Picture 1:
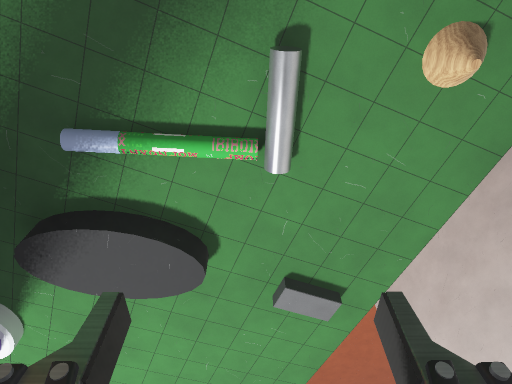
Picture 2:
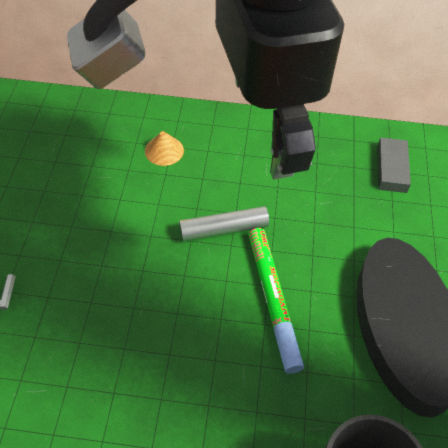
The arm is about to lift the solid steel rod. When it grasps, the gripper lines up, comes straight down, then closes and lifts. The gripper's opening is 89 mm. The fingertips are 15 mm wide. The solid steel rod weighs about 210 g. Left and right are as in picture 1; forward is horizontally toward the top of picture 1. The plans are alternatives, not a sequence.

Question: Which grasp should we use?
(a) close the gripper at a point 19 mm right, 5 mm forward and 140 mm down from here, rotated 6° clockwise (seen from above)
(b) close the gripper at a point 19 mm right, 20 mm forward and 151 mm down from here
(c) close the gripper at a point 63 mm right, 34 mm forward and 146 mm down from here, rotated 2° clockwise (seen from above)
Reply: (b)

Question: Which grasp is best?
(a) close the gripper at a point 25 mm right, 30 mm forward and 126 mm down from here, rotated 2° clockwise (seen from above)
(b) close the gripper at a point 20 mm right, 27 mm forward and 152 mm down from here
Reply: (b)
